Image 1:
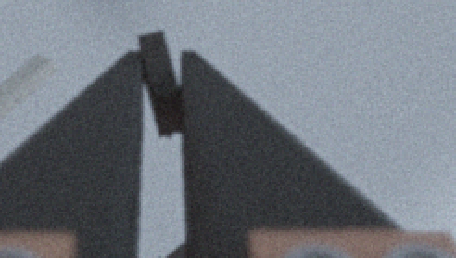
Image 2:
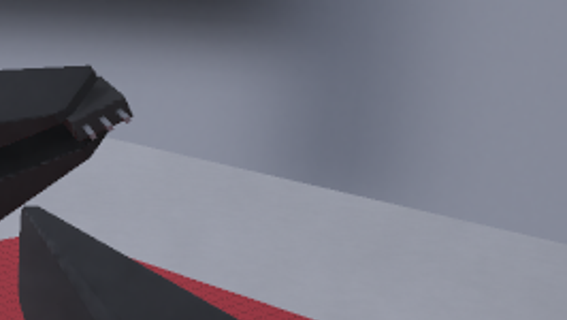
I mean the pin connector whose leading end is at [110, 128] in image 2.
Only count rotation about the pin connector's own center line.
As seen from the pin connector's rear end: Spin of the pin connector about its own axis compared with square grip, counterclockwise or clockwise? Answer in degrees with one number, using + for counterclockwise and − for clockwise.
14

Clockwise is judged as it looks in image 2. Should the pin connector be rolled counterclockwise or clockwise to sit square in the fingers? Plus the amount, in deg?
counterclockwise, 14°

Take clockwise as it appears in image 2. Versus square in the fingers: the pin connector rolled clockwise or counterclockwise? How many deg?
clockwise, 14°
